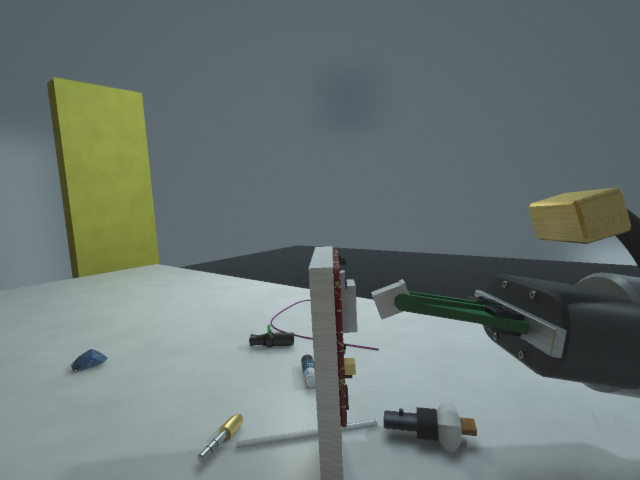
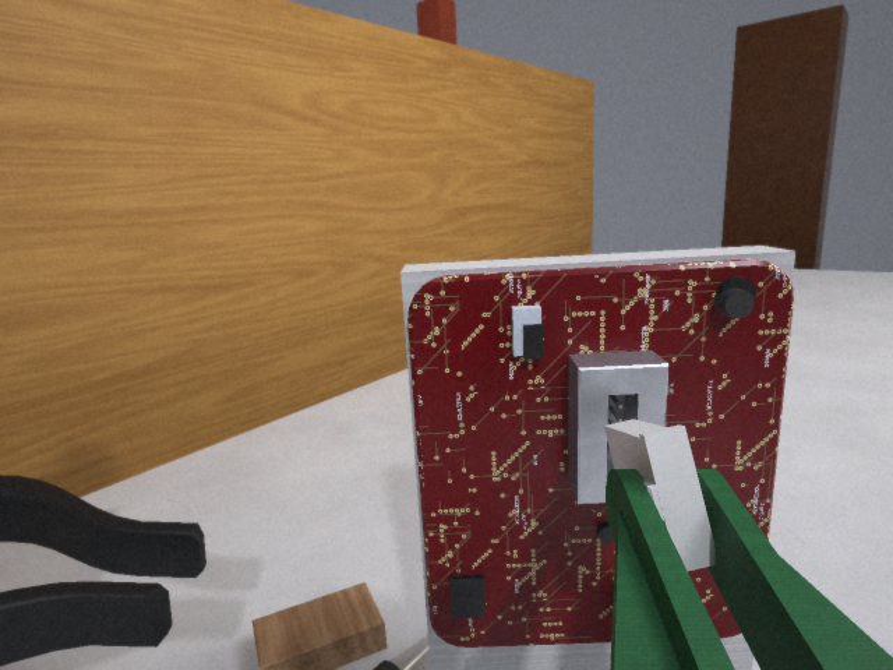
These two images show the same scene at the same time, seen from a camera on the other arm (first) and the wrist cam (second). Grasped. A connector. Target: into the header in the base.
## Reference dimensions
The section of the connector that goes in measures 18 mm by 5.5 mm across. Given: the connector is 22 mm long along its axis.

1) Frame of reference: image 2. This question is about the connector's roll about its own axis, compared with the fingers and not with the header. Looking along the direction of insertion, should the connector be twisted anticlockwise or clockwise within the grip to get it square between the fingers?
clockwise
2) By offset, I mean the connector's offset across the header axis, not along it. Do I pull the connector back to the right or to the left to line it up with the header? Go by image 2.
right
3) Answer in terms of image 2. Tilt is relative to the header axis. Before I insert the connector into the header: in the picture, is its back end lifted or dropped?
Lifted
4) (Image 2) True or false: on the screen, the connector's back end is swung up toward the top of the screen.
True
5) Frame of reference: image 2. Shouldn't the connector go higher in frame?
Yes
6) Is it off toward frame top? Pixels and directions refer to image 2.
No
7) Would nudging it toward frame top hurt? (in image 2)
No
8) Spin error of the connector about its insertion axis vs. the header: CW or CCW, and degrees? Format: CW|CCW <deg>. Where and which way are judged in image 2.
CCW 10
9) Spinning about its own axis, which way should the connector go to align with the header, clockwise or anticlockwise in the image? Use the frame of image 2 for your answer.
It should go clockwise.
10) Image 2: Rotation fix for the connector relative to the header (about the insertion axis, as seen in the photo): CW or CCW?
CW
